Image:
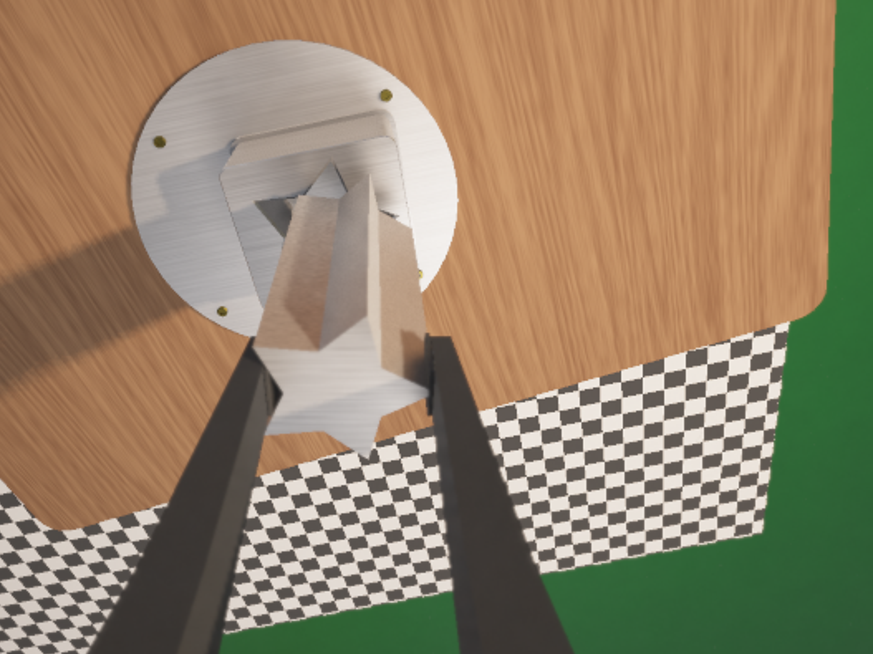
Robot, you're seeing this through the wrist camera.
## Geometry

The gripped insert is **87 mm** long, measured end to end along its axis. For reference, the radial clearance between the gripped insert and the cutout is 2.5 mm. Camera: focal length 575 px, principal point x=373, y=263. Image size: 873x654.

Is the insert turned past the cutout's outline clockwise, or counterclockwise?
clockwise
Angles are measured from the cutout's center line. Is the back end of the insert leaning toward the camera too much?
No
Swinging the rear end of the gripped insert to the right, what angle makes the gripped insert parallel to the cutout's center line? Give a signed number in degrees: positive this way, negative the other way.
3
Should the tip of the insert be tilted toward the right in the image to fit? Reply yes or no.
no
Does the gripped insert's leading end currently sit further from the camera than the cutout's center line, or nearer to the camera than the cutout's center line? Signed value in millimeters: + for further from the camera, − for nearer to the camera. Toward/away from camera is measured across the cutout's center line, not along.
-6
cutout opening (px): x=324, y=230
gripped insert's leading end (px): x=350, y=228
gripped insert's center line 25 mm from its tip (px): x=348, y=262
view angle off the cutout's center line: 24 deg
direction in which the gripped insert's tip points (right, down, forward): [0.00, -0.48, 0.88]
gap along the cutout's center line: 11 mm
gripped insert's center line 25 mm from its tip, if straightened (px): x=351, y=260
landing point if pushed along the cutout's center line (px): x=350, y=216
